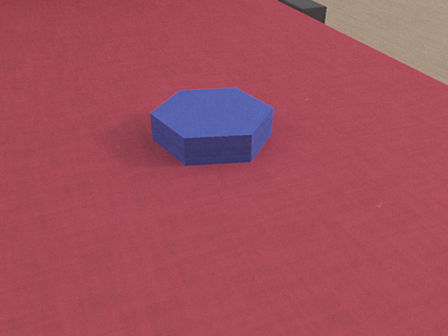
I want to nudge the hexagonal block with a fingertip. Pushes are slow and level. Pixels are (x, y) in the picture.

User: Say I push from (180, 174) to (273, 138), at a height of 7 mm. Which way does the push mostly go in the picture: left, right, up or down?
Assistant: right

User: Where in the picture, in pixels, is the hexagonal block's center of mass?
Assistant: (212, 123)

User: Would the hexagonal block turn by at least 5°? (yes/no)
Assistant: yes
